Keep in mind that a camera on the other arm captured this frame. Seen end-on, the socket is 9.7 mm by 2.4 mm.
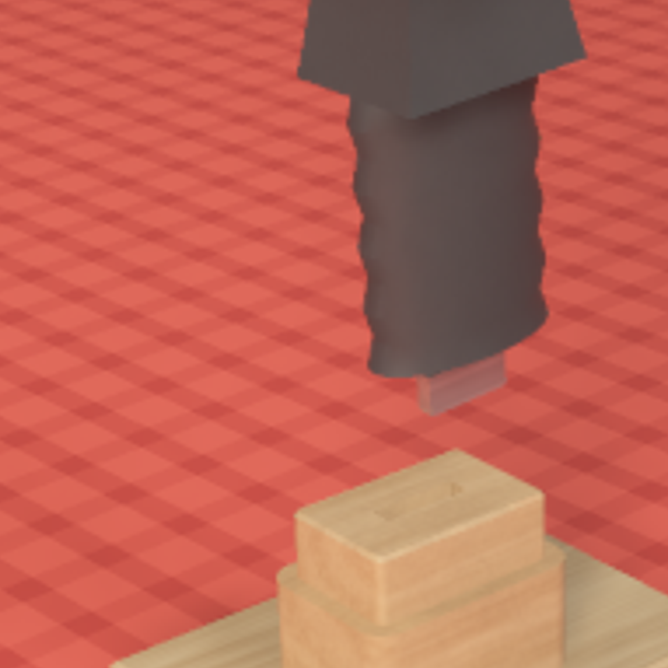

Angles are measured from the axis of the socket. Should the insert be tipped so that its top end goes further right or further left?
right
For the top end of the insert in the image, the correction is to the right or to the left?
right
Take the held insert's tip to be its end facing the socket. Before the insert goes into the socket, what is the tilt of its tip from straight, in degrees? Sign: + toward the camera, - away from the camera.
-2°
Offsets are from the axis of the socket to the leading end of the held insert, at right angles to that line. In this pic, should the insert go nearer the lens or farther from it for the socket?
Farther
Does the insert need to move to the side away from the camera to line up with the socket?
Yes
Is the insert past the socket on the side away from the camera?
No
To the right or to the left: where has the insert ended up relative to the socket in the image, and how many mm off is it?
To the right, 4.2 mm
